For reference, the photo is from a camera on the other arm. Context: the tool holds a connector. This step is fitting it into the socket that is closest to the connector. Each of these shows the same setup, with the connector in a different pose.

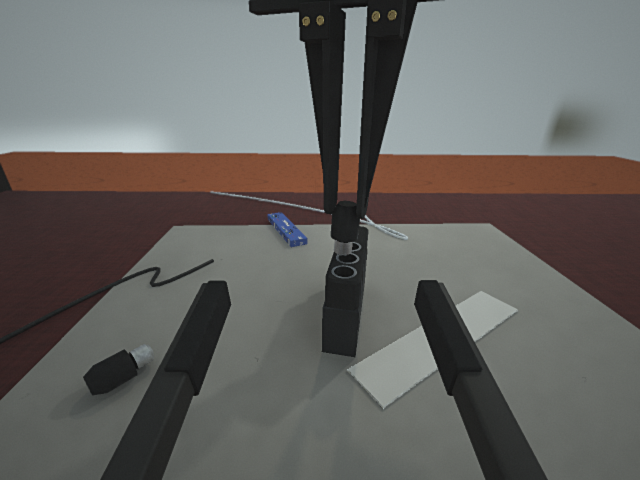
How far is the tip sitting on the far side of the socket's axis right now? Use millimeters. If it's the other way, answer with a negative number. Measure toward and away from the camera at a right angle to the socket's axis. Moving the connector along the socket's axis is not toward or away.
0.7
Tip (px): [342, 253]
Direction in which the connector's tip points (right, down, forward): [-0.06, 0.91, 0.42]
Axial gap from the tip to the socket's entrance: 3.6 mm

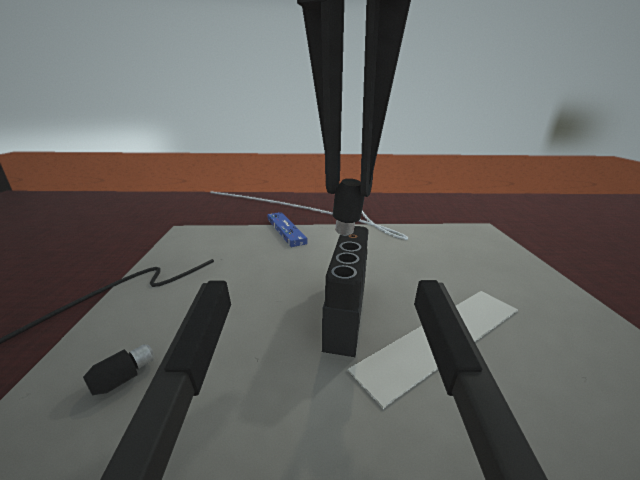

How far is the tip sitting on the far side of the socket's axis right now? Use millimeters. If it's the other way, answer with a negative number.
0.8
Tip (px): [344, 232]
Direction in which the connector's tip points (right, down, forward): [-0.09, 0.83, 0.55]
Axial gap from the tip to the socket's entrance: 21.0 mm

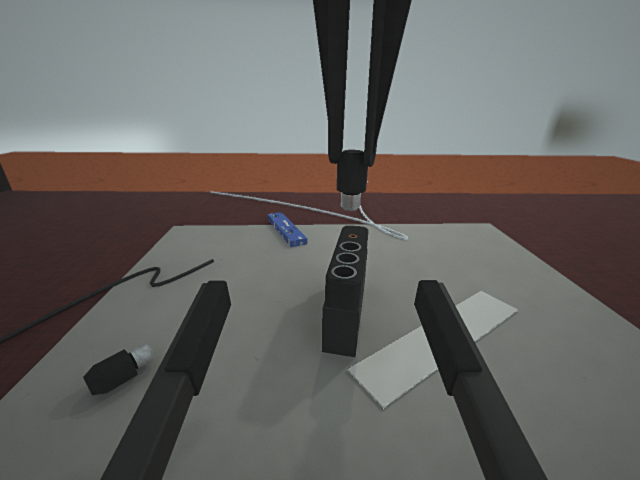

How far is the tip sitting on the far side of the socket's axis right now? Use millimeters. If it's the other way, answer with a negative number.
0.0
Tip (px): [350, 208]
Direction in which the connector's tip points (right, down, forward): [-0.01, 0.90, 0.43]
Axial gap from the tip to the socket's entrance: 40.0 mm

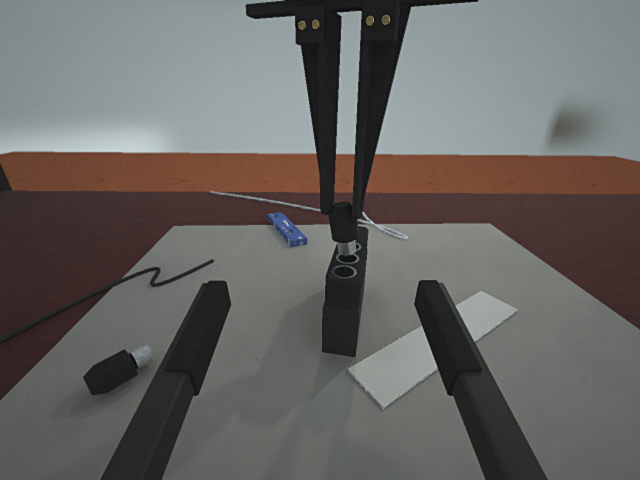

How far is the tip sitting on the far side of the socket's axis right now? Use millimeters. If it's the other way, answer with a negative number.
1.8
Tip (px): [347, 253]
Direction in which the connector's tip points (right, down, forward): [0.16, 0.92, 0.36]
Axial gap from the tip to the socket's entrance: 2.7 mm

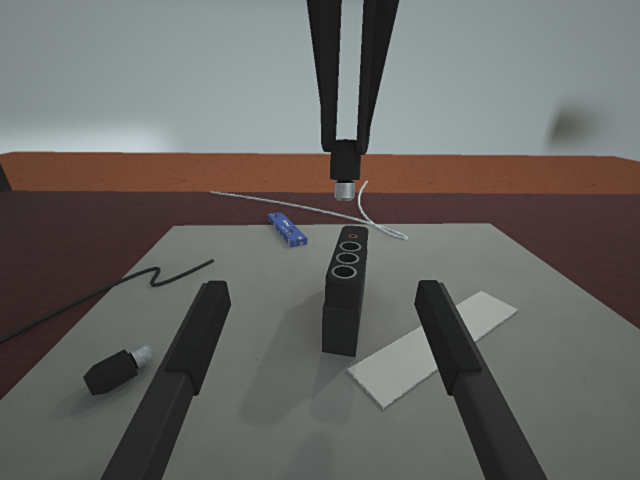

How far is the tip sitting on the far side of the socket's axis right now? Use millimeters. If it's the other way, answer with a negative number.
-3.2
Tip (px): [344, 200]
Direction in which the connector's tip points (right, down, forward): [-0.01, 0.97, 0.23]
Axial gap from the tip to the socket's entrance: 47.1 mm

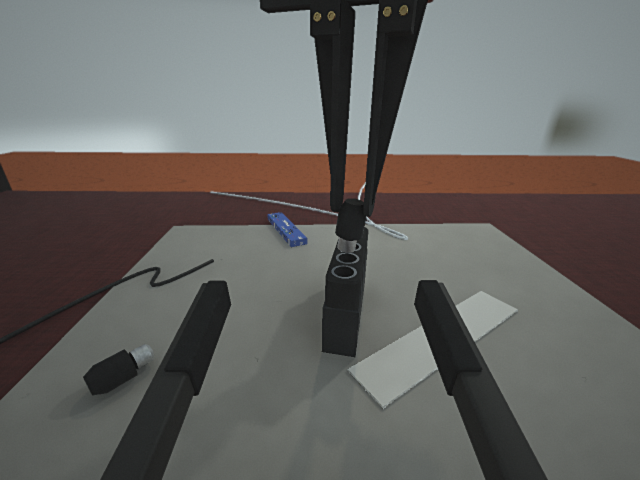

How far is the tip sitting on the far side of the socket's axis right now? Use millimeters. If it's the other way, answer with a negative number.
1.4
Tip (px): [345, 250]
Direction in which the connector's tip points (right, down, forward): [-0.12, 0.88, 0.47]
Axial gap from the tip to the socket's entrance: 5.9 mm
